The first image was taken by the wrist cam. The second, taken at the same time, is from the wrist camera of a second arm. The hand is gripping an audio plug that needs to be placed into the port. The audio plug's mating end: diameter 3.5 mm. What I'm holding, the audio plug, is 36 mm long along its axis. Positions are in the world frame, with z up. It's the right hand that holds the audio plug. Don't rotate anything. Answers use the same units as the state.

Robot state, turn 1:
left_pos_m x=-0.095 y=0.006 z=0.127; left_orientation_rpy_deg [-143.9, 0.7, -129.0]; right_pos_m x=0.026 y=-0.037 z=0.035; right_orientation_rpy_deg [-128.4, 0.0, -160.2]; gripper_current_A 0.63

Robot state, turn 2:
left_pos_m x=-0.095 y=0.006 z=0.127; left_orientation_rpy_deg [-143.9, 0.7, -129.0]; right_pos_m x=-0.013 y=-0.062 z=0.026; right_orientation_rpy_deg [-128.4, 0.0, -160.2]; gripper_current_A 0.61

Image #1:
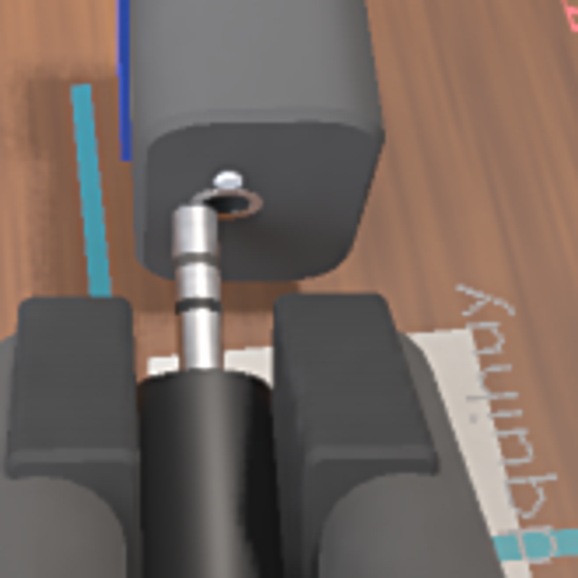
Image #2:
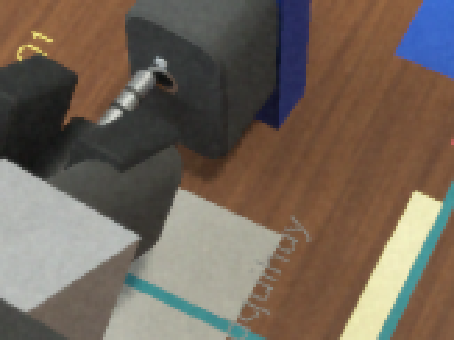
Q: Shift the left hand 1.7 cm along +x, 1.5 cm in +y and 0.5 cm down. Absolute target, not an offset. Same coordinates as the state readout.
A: x=-0.078 y=0.021 z=0.122
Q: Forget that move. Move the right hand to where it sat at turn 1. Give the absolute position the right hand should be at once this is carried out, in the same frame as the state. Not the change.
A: x=0.026 y=-0.037 z=0.035
